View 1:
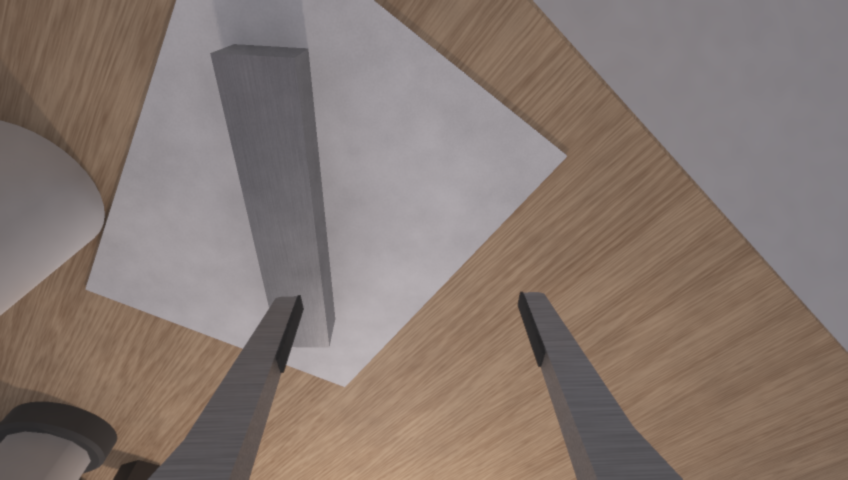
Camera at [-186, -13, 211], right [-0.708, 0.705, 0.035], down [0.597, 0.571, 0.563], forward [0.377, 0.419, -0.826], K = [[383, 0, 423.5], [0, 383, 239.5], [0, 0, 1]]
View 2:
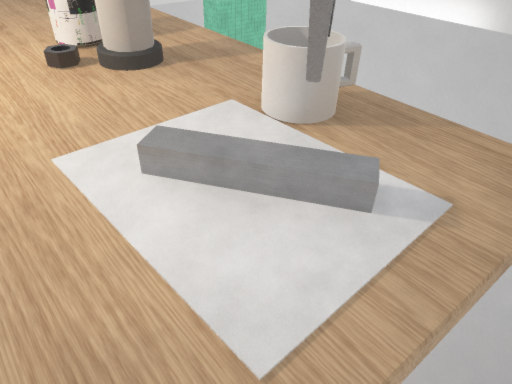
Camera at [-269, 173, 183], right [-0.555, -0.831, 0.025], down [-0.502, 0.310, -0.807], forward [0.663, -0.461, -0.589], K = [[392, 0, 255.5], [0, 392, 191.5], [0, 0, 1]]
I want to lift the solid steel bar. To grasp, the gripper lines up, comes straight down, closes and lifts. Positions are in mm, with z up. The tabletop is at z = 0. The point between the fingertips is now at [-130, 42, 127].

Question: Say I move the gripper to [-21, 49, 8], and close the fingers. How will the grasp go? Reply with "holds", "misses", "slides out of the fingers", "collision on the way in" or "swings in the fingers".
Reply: swings in the fingers
